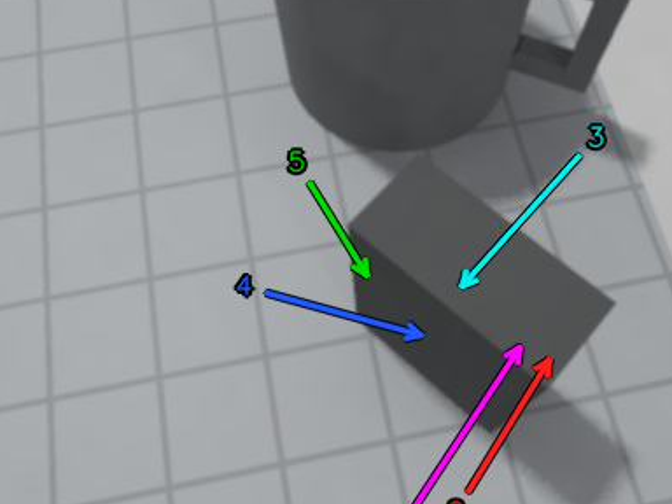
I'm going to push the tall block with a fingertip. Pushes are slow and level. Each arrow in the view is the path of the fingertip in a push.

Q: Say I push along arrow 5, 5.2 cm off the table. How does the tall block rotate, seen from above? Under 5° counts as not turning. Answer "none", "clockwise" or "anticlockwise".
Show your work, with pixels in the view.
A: The push goes from (310, 183) to (366, 275).
In the view, it goes mostly down.
The center of mass is at (459, 312). Projected to the push's height, it's at (466, 294).
The push's line passes left of the center of mass.
Pushing down, left of the center of mass, turns it counterclockwise.
Answer: anticlockwise
